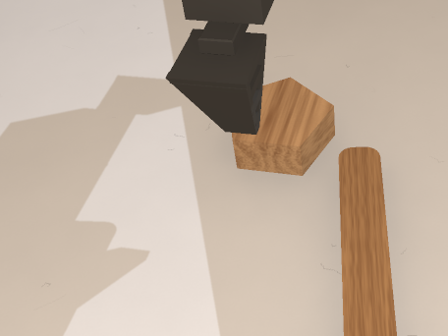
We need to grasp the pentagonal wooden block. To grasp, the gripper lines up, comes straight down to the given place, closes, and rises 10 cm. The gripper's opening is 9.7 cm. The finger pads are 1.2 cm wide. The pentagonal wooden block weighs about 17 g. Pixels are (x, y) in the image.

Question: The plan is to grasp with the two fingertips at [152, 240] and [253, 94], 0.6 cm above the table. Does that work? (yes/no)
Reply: no
